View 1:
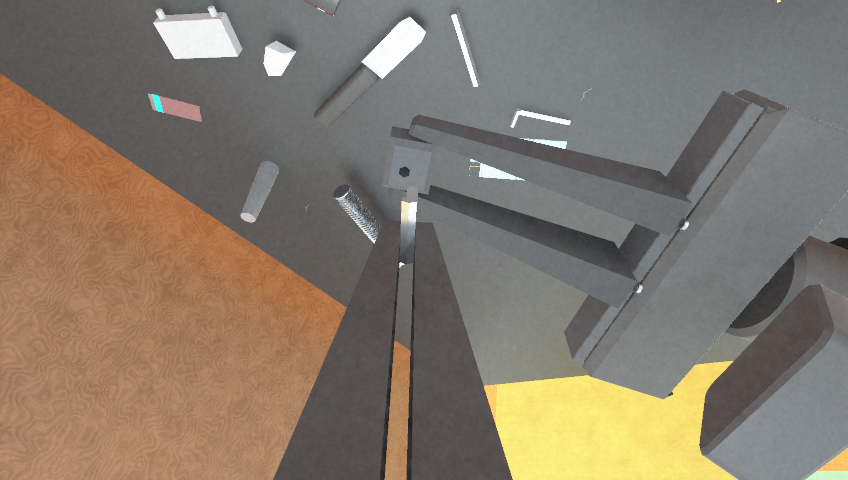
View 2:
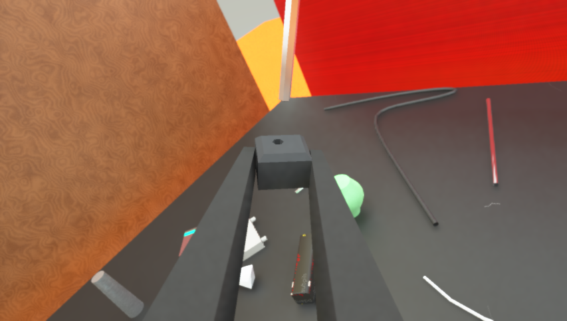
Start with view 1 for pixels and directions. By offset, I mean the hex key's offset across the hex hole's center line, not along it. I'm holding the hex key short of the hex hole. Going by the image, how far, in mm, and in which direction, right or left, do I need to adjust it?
3.5 mm, left

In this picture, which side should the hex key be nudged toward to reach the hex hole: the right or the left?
It should be nudged toward the left.

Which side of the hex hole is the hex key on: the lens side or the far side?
the lens side

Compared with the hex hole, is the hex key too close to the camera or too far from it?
Too close

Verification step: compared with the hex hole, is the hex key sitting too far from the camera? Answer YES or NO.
NO

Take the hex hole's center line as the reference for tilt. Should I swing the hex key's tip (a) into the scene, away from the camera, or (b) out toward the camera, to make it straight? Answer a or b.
b
